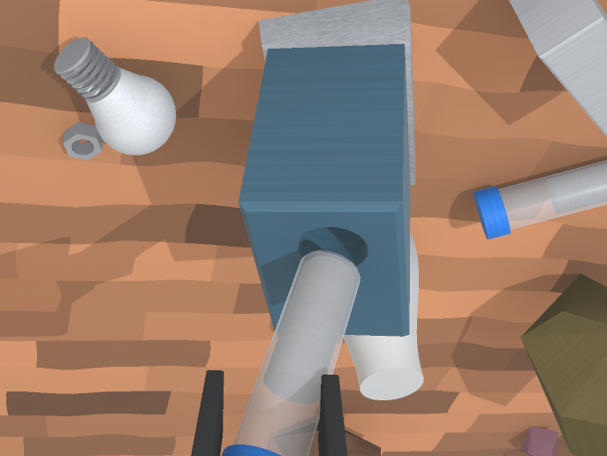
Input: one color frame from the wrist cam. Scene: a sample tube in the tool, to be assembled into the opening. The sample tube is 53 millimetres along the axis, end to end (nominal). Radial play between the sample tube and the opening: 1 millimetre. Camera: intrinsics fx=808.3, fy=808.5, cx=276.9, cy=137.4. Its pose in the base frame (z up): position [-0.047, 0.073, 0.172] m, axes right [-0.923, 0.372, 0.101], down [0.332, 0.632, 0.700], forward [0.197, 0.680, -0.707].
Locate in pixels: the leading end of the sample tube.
(331, 268)

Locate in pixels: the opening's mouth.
(332, 248)

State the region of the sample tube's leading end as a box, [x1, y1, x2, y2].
[304, 250, 358, 285]

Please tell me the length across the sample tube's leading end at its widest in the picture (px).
56 px

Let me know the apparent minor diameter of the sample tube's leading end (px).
32 px

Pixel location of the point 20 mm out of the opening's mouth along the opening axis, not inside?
(325, 329)

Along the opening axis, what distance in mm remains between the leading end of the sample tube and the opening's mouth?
3 mm

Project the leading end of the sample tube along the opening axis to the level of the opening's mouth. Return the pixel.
(331, 258)

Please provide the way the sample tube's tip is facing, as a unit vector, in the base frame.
[-0.37, 0.14, -0.92]

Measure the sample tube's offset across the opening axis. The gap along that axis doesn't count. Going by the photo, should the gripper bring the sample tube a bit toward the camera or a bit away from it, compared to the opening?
A bit toward the camera, 4 mm.

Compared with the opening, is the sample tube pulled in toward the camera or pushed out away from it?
Pushed out

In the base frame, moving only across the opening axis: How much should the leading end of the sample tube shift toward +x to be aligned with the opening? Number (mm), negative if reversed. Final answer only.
-1

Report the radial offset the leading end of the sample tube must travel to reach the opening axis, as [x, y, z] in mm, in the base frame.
[-1.3, -3.4, 0.1]

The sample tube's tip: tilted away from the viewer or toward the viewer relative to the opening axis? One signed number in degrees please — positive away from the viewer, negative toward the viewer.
1

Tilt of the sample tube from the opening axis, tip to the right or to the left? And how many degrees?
right, 11 degrees

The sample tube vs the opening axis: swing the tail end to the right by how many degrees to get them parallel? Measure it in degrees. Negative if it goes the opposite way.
11
